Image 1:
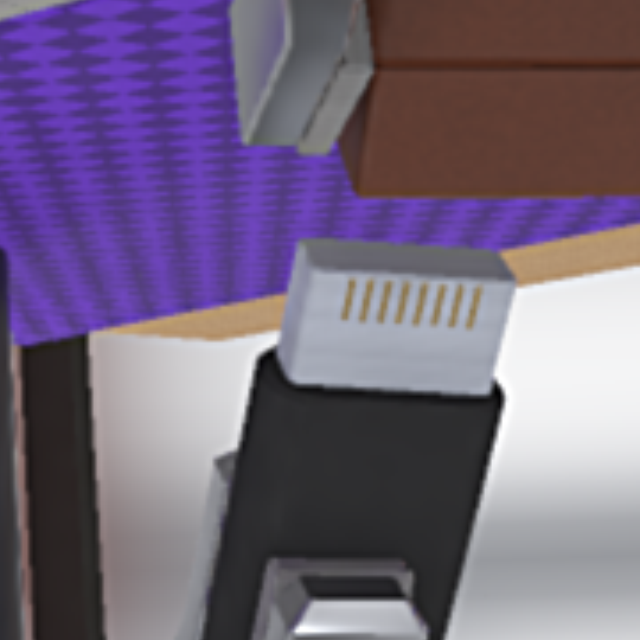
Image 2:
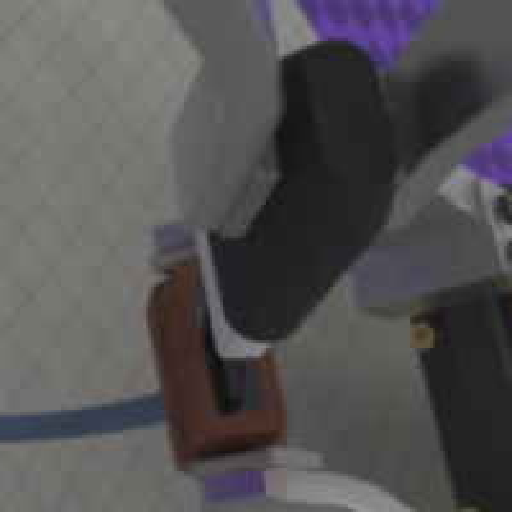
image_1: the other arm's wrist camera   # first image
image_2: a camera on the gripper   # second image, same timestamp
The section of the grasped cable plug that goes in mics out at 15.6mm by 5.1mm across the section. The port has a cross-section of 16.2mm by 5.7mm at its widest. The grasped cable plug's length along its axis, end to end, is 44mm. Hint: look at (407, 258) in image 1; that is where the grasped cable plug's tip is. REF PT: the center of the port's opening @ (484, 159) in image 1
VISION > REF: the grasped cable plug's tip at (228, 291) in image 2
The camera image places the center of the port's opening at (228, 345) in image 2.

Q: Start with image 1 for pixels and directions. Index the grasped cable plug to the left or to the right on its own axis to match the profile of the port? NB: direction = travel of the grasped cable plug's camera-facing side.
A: left

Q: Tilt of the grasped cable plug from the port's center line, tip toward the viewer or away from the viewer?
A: away

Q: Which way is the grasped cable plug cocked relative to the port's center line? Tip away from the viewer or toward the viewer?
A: away

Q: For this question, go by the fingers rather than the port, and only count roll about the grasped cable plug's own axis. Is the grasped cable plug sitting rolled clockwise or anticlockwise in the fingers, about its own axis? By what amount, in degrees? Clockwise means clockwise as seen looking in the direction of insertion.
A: anticlockwise, 3 degrees

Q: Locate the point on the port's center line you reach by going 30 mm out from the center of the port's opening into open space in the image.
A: (426, 470)

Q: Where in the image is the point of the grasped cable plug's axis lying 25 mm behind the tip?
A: (344, 537)

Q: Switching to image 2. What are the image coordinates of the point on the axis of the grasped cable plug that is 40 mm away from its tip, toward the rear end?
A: (335, 132)

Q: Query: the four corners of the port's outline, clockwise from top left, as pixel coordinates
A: (190, 281), (238, 274), (267, 410), (217, 417)

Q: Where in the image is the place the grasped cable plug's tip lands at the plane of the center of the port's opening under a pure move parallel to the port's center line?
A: (219, 309)

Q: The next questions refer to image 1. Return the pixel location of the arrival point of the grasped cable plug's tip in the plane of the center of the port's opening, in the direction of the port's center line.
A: (424, 158)
